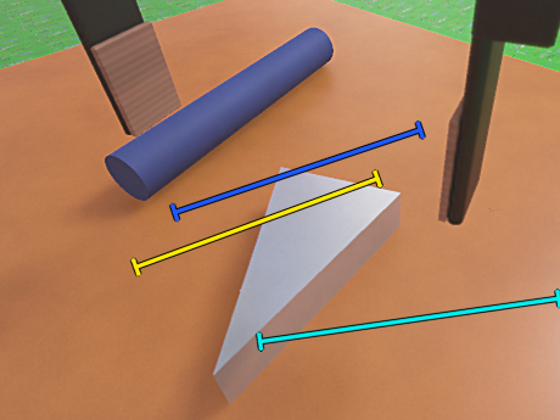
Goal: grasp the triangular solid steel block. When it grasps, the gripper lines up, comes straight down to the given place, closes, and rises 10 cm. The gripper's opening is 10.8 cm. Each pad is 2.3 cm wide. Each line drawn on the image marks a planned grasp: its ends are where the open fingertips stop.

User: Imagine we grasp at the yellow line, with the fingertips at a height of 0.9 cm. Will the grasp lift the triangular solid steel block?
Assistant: No.
